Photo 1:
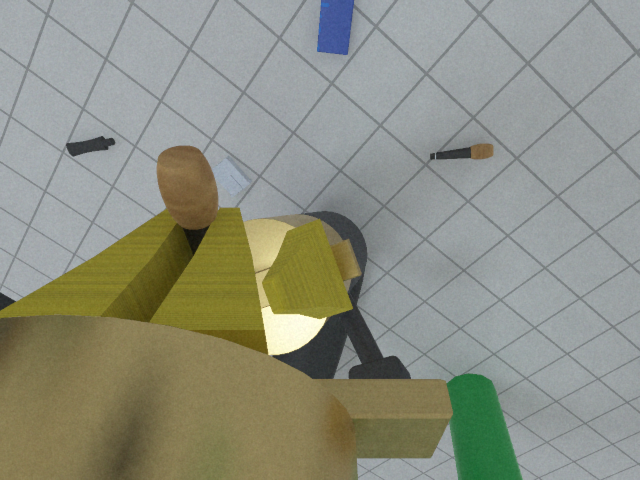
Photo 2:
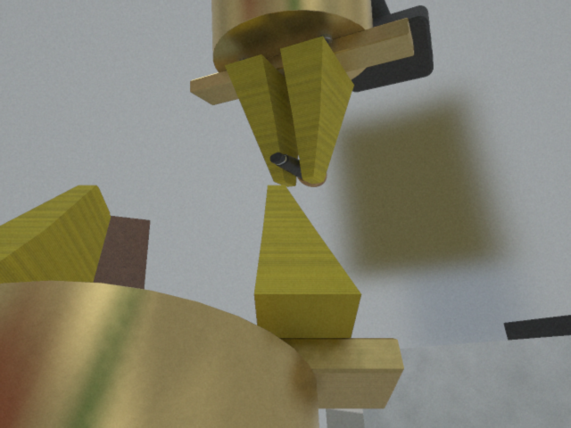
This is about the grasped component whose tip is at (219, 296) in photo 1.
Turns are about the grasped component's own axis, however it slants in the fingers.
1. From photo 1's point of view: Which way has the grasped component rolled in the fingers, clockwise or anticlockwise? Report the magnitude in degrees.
18 degrees clockwise

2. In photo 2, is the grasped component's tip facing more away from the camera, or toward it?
Toward
